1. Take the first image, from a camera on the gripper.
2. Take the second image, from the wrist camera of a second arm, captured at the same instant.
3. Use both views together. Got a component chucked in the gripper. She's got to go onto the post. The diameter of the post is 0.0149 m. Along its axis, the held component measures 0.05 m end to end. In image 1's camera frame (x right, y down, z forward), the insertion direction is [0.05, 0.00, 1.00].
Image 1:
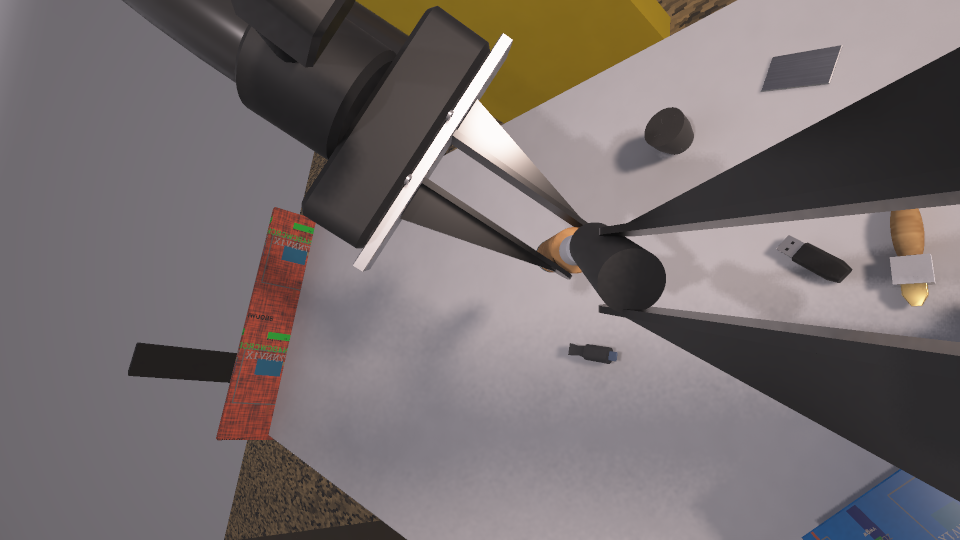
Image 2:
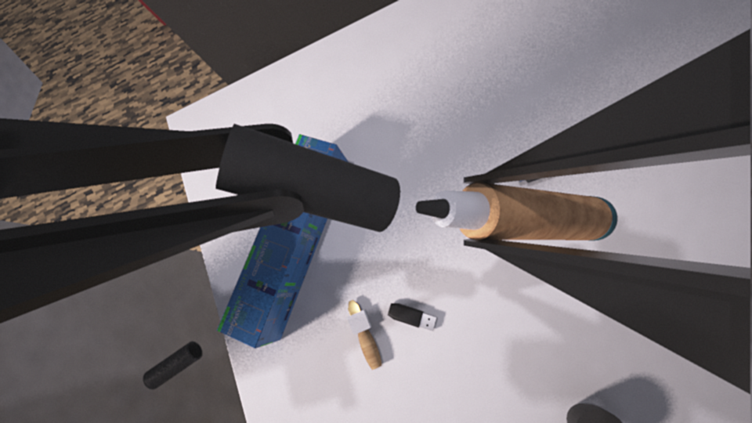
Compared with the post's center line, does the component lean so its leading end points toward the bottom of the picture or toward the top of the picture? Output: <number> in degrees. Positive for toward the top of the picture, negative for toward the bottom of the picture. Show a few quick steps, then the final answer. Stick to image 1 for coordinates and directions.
Leading end at [593, 245]
50 mm back along its center line: [631, 281]
If it were straight, that would be at [634, 235]
The difference has a component of 45.6 px toward the bottom of the picture
At about 3.66 px/mm, that's 45.6 / 3.66 = 12.5 mm
Its tail end leans asin(12.5 / 50) = 14° that way, so its leading end points toward the top of the picture
So: 14
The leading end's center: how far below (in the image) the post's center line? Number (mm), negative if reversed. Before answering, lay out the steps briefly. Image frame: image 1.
Leading end at [593, 245], post at [586, 247]
Gap along the axis ≈ 13.4 mm
Pushed straight on, it lands at [586, 247]
Its miss has a component of 0.3 px toward the bottom of the picture
Scale that way ≈ 2.38 px/mm
Offset = 0.3 / 2.38 = 0.1 mm
So: 0.1
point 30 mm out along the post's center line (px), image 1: [603, 242]
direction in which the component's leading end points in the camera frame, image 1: [0.05, -0.25, 0.97]
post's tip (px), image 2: [419, 207]
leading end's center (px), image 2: [386, 204]
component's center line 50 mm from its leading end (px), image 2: [225, 156]
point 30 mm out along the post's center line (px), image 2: [340, 202]
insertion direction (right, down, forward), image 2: [0.86, 0.05, 0.50]
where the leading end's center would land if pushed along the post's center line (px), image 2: [419, 207]
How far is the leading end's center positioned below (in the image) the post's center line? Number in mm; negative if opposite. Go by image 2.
0.0
